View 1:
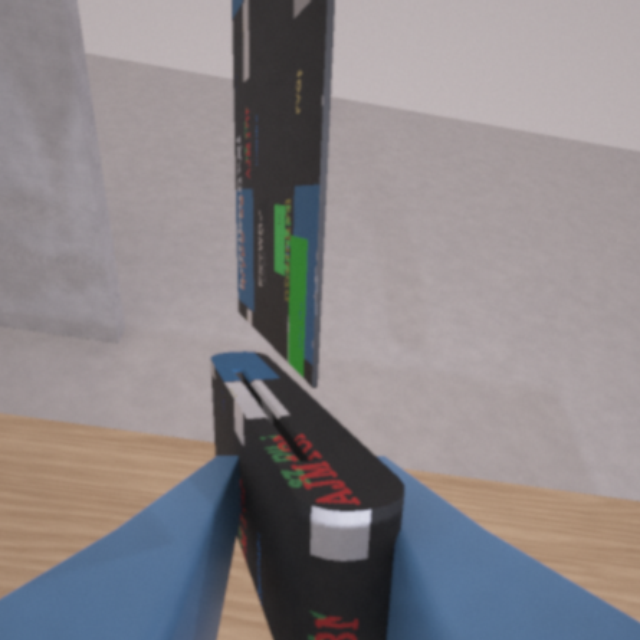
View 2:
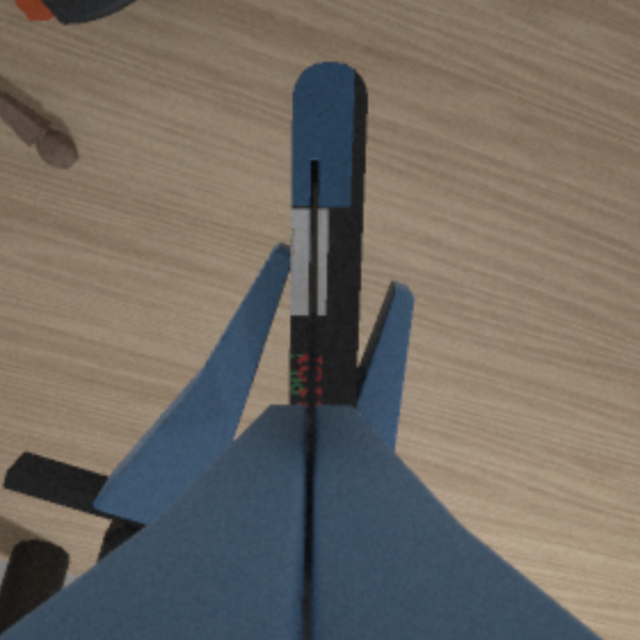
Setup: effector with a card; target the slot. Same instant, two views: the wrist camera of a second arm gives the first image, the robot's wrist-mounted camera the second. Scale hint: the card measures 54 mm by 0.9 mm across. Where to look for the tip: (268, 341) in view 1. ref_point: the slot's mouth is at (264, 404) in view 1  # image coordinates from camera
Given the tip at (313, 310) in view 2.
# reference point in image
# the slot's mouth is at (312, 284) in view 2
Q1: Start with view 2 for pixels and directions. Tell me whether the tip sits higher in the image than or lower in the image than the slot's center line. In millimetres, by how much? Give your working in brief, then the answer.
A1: Tip at (313, 310), slot at (312, 284)
Gap along the axis ≈ 13.2 mm
Pushed straight in, it lands at (313, 295)
Its miss has a component of 11.1 px down in the image
Scale that way ≈ 4.27 px/mm
Offset = 11.1 / 4.27 = 2.6 mm
So: lower, 2.6 mm
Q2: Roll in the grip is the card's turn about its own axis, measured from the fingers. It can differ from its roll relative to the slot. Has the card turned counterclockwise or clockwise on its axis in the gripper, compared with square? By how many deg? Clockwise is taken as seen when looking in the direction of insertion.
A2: 0°
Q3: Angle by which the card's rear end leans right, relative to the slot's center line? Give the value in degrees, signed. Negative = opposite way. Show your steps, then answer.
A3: Tip at (313, 310)
50 mm back along its center line: (311, 406)
If it were straight, that would be at (311, 392)
The difference has a component of 0.5 px left
At about 6.41 px/mm, that's 0.5 / 6.41 = 0.1 mm
Its rear end leans asin(0.1 / 50) = 0° that way
So: 0
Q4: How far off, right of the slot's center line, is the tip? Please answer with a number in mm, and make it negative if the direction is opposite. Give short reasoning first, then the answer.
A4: Tip at (313, 310), slot at (312, 284)
Gap along the axis ≈ 13.2 mm
Pushed straight in, it lands at (313, 295)
Its miss has a component of 0.8 px right
Scale that way ≈ 4.37 px/mm
Offset = 0.8 / 4.37 = 0.2 mm
So: 0.2
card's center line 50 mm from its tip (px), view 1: (269, 7)
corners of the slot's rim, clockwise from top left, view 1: (235, 370), (242, 370), (310, 457), (300, 458)
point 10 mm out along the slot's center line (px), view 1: (263, 355)
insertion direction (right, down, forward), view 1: [-0.02, 0.93, 0.37]
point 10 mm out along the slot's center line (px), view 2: (312, 294)
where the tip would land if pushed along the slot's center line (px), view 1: (268, 408)
